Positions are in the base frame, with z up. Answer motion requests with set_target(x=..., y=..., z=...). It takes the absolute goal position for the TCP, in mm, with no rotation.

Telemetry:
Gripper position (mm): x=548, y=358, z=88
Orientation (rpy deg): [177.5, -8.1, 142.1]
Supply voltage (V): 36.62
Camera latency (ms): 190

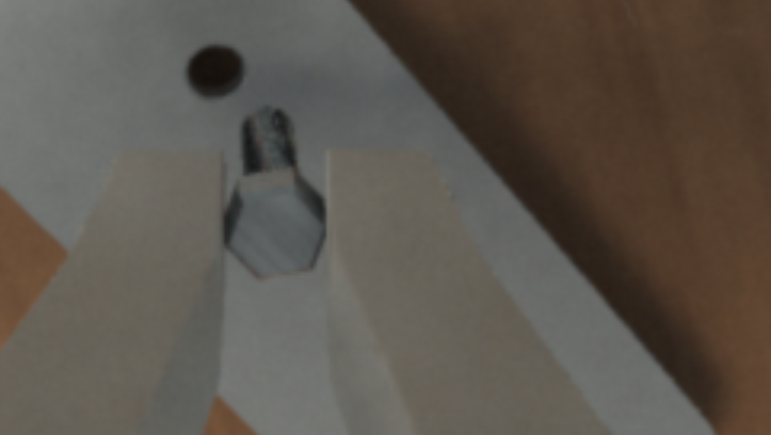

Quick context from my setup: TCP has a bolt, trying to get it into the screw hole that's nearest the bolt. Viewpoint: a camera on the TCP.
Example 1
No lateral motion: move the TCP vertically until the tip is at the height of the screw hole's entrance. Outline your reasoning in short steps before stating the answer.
Now at x=548, y=358, z=88
Move by x=0, y=0, z=-12
x: 548 + 0 = 548
y: 358 + 0 = 358
z: 88 - 12 = 76
Final answer: set_target(x=548, y=358, z=76)

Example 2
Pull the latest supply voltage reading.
36.62 V

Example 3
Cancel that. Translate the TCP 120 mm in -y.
set_target(x=548, y=238, z=88)
